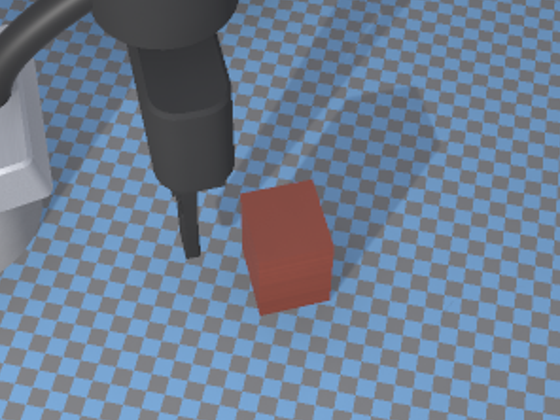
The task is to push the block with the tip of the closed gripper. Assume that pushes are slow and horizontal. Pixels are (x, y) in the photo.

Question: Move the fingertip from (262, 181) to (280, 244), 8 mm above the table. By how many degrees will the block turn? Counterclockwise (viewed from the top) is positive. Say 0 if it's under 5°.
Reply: 0
